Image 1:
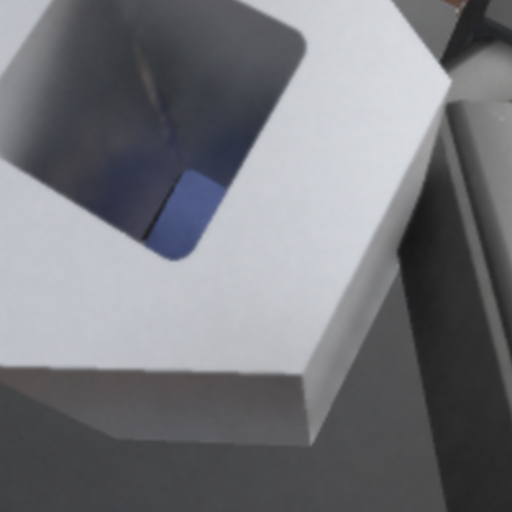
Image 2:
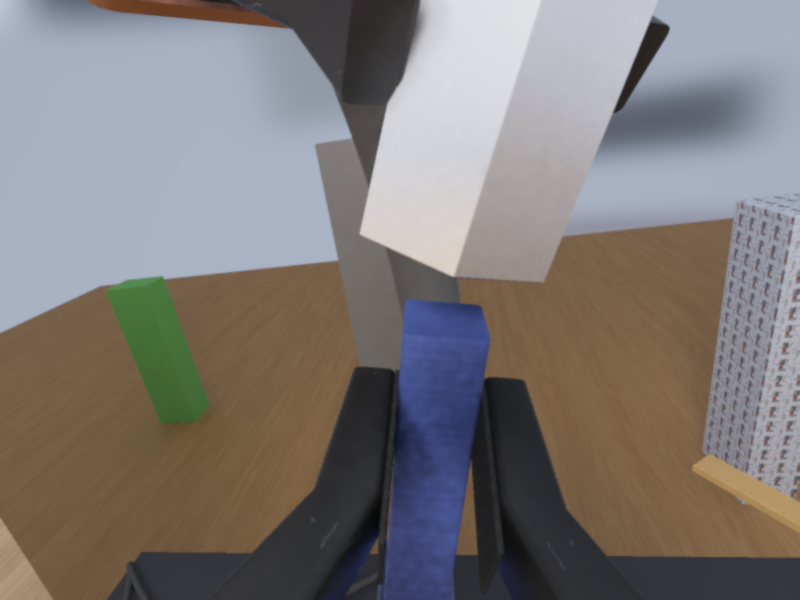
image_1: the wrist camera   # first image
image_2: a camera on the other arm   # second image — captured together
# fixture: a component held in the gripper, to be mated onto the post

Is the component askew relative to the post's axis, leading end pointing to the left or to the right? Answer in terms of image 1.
Right
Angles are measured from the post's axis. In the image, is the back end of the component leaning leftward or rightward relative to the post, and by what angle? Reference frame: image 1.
Leftward, 9°
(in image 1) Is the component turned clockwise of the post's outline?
Yes.
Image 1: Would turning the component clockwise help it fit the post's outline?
No.
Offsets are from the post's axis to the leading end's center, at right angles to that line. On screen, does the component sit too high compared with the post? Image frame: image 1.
No
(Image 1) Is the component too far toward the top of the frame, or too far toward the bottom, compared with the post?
Too far toward the bottom
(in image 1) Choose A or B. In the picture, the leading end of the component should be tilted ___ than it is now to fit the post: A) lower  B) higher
B
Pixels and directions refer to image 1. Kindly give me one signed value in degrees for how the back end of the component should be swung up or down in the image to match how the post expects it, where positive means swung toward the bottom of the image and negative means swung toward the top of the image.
+5°
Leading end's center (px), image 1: (212, 269)
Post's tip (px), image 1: (224, 240)
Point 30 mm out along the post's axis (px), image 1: (262, 180)
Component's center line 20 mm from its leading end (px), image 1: (187, 209)
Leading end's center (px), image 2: (450, 245)
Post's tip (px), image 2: (444, 318)
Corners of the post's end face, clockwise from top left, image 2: (405, 299), (480, 304), (491, 341), (402, 334)
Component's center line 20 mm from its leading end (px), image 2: (491, 109)
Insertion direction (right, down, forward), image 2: [-0.06, 0.92, 0.40]
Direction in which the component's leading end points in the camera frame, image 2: [-0.24, 0.89, 0.39]
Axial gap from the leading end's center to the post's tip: 10.4 mm
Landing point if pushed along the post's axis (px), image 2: (443, 306)
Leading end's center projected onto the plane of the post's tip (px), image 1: (203, 282)
